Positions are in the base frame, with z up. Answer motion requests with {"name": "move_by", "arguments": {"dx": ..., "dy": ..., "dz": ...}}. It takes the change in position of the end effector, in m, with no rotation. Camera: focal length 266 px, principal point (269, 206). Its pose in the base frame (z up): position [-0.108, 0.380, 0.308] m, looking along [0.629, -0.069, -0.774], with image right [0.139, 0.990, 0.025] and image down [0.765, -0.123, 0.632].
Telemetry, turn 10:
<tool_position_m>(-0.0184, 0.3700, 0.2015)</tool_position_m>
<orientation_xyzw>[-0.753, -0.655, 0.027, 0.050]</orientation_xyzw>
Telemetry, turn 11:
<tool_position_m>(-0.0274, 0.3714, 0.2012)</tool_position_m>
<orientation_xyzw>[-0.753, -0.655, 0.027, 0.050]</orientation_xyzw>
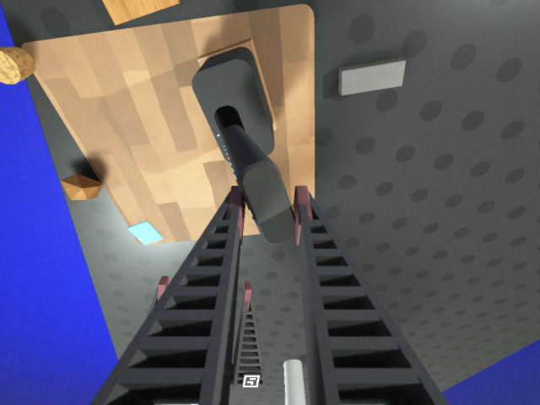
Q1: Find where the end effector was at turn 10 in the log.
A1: (-0.0184, 0.3700, 0.2015)

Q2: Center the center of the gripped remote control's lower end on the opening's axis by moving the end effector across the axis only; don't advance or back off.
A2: {"name": "move_by", "arguments": {"dx": -0.0043, "dy": -0.0072, "dz": 0.0000}}

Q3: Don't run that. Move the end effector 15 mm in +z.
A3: {"name": "move_by", "arguments": {"dx": 0.0000, "dy": 0.0000, "dz": 0.0150}}
